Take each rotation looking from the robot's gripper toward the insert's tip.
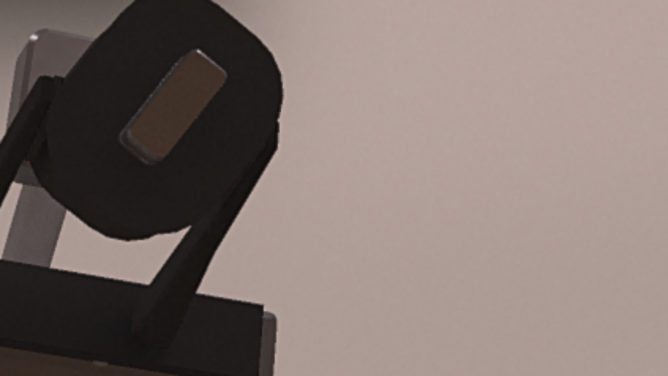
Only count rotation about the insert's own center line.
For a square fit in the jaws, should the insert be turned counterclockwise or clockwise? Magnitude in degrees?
clockwise, 29 degrees

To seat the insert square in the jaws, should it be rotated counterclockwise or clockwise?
clockwise
